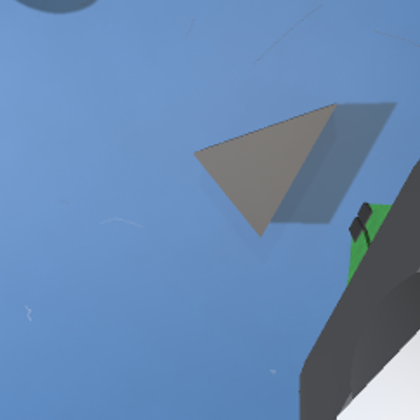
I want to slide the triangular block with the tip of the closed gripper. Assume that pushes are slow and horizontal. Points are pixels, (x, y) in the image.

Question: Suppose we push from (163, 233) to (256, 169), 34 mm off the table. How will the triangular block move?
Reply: It slides along with almost no turn.

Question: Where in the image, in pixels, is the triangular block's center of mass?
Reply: (265, 160)

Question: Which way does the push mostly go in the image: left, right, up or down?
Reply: right
